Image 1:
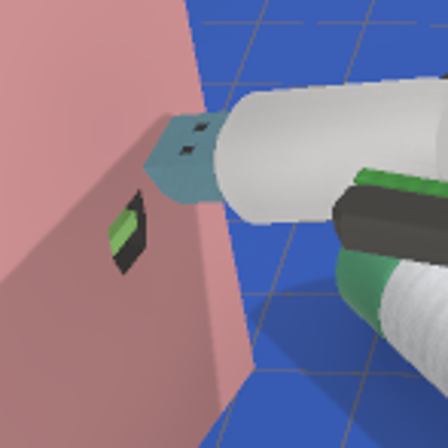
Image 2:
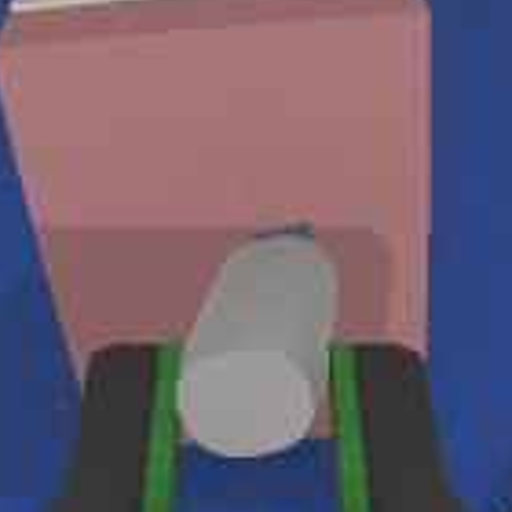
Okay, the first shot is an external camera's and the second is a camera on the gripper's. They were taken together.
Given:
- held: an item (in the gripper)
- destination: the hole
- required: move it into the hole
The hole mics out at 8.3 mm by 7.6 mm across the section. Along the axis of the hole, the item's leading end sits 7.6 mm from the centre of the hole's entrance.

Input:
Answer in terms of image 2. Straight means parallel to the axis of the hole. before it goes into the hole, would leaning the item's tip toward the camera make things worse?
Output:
no

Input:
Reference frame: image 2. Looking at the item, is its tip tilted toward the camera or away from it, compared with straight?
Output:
away

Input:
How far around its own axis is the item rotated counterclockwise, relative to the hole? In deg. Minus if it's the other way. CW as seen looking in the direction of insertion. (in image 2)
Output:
+12.4

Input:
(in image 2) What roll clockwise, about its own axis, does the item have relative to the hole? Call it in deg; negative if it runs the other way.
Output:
-12.4

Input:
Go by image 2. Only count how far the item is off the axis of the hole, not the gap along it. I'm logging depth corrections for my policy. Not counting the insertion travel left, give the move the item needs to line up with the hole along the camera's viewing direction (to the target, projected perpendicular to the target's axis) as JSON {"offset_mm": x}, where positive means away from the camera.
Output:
{"offset_mm": 11.3}

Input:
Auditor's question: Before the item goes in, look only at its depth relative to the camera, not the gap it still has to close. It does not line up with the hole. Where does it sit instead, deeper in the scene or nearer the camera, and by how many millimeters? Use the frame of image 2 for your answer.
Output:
Nearer the camera, 11.3 mm

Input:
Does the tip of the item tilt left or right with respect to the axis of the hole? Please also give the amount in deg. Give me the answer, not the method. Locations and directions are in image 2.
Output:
right, 6.3°

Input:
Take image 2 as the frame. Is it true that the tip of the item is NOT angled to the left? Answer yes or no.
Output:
yes

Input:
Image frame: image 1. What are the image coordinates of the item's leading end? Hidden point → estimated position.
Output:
(173, 164)

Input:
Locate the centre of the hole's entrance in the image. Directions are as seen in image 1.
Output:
(129, 235)

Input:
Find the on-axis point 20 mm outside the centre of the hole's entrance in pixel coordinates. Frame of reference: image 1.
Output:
(285, 263)

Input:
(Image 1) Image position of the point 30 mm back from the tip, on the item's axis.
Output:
(380, 149)

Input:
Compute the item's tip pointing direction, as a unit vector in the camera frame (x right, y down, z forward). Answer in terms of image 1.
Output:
[-0.82, -0.01, 0.57]

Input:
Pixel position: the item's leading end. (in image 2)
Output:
(287, 252)

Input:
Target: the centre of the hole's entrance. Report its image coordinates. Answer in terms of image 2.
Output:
(289, 281)

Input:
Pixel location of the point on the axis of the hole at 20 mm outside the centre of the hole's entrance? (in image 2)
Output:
(293, 375)

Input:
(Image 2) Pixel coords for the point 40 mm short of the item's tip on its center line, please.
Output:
(247, 392)

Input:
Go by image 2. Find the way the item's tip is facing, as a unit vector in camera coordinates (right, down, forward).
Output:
[0.13, -0.23, 0.97]

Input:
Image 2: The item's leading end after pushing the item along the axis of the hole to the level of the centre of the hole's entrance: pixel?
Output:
(285, 220)

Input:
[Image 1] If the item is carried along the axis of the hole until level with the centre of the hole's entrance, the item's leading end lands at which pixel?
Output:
(113, 153)

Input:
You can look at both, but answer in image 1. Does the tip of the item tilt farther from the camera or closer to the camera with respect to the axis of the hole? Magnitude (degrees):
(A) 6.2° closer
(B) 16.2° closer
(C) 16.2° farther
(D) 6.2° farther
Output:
C

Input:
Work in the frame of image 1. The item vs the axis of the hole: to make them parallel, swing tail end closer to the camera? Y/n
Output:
no
